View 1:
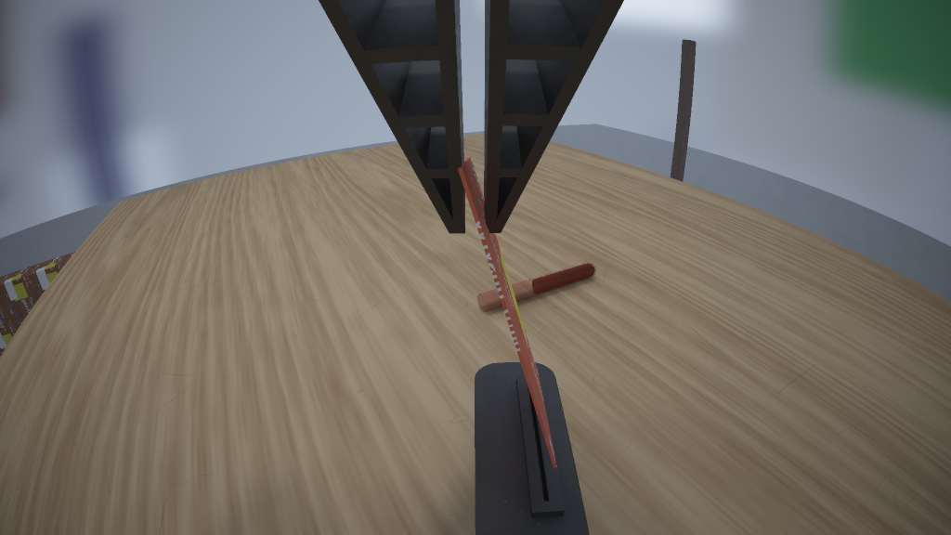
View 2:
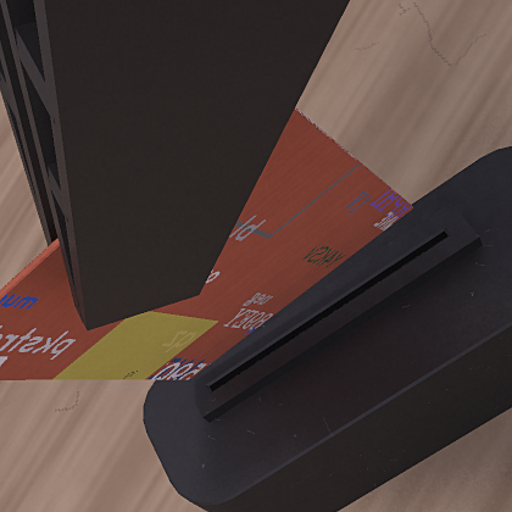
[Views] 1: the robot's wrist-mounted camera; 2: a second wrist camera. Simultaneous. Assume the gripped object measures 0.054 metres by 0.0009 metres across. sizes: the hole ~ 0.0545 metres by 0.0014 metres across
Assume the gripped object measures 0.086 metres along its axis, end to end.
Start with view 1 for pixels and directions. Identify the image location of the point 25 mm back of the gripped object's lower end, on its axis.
(526, 353)
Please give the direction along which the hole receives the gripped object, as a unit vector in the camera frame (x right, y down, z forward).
[0.01, 0.89, 0.45]
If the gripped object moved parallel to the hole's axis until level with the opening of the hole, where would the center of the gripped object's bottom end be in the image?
(543, 428)
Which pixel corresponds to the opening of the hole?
(537, 434)
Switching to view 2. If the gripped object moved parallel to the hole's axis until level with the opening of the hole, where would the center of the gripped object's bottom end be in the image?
(306, 312)
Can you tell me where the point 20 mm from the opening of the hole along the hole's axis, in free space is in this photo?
(291, 269)
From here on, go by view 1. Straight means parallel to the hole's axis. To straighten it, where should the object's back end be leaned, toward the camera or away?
It should be leaned toward the camera.
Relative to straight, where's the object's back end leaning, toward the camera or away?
It's leaning away from the camera.
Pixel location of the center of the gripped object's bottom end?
(545, 414)
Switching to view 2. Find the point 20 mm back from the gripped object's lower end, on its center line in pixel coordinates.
(259, 288)
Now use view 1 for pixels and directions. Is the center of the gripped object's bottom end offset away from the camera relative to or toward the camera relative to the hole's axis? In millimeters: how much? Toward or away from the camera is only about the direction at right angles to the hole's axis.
3.2 mm away
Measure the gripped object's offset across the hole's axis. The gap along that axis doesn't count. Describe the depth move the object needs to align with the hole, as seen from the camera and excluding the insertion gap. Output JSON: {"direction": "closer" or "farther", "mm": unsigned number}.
{"direction": "closer", "mm": 3.2}
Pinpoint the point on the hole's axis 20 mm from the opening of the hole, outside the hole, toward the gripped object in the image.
(542, 393)
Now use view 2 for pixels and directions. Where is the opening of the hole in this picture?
(323, 312)
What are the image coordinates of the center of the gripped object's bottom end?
(294, 297)
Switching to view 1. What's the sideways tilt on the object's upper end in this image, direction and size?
Left, 19°
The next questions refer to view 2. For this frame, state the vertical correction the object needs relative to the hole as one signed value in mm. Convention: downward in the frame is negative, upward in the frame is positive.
-0.9 mm
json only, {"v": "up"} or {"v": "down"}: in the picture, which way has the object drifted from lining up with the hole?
{"v": "up"}
